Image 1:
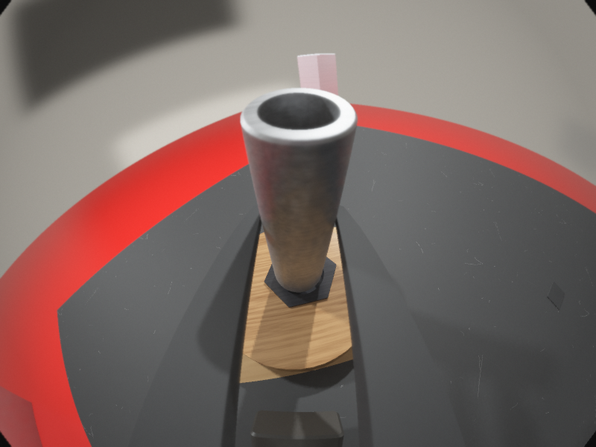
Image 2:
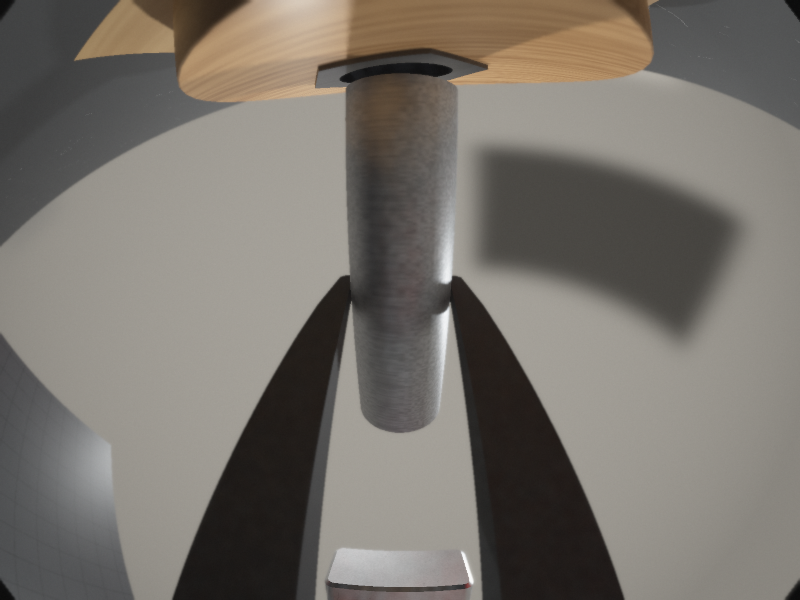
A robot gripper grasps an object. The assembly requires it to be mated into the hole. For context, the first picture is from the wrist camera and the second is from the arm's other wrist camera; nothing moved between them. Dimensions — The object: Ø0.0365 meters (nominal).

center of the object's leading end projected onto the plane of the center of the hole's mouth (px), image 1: x=298, y=273
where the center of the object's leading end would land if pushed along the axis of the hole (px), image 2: x=400, y=73
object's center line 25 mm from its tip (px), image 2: x=401, y=161
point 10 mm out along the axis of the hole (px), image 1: x=299, y=266
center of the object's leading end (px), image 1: x=298, y=269
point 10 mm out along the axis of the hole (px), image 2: x=398, y=102
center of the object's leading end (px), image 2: x=401, y=90
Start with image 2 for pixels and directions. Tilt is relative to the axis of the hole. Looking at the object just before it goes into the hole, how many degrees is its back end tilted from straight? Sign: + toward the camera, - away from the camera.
+9°
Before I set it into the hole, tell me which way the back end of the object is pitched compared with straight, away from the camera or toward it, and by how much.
Toward the camera by 9°
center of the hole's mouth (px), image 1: x=300, y=273
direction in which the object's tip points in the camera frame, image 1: [0.00, 0.55, 0.83]
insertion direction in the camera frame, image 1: [0.08, 0.67, 0.74]
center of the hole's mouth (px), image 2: x=396, y=74
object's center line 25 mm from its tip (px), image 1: x=298, y=255
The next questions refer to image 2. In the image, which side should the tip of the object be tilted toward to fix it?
Left
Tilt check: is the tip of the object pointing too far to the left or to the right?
right
